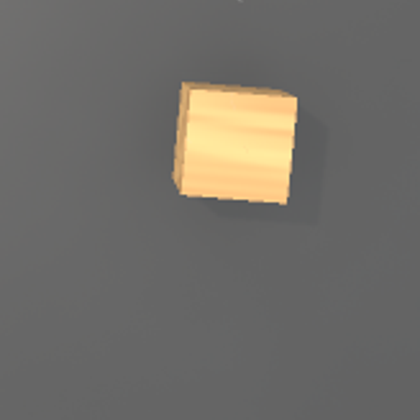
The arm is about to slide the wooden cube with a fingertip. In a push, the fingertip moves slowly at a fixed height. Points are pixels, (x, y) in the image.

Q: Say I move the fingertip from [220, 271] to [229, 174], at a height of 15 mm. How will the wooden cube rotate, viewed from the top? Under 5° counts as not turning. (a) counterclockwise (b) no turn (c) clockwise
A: b
